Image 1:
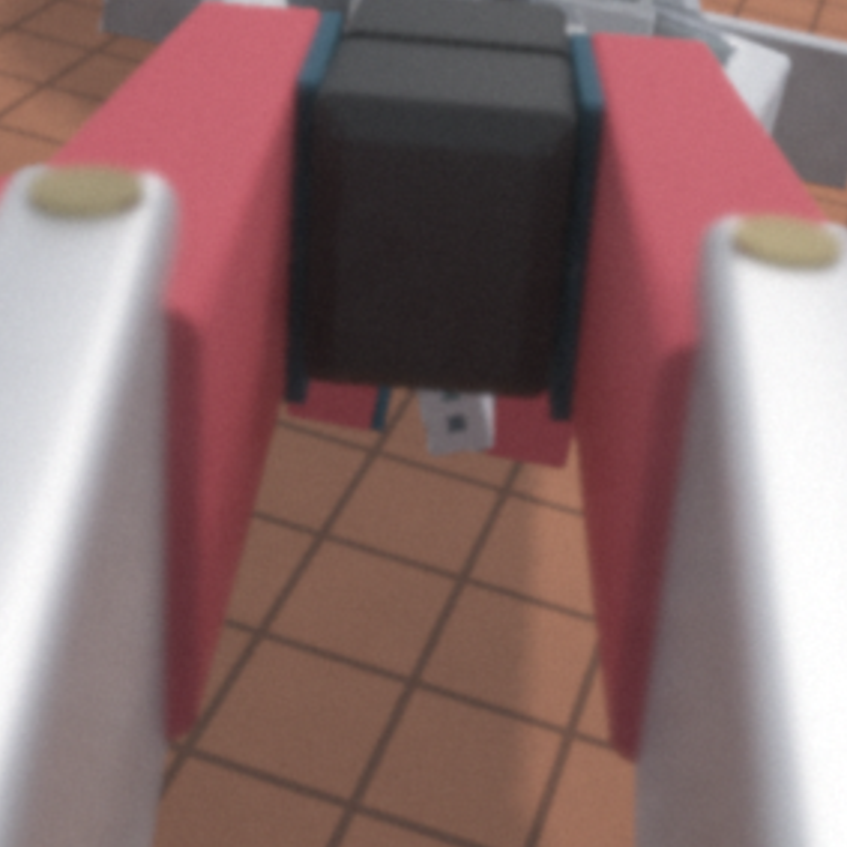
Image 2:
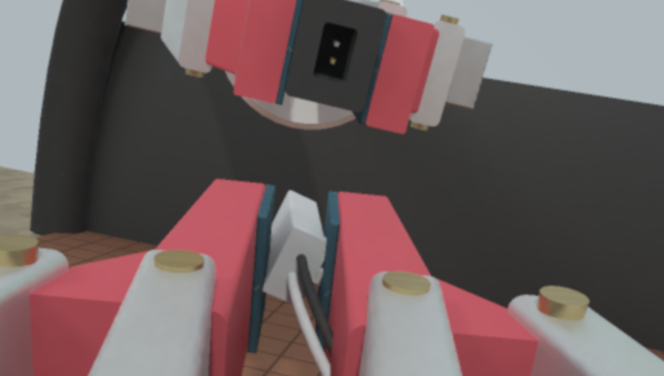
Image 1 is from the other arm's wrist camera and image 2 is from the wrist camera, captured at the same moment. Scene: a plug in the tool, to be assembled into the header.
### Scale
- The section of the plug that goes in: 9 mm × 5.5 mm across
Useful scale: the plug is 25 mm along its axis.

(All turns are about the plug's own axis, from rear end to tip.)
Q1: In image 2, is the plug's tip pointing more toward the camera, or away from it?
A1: away

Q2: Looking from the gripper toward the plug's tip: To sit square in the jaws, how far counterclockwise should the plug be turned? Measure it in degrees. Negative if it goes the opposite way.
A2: 21

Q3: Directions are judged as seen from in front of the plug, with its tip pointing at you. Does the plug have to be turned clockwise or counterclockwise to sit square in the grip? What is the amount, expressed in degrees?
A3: 21° clockwise

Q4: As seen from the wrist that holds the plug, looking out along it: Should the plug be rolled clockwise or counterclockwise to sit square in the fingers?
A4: counterclockwise

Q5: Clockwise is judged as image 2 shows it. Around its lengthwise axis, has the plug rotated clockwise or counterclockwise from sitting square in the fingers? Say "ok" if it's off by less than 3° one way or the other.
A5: clockwise
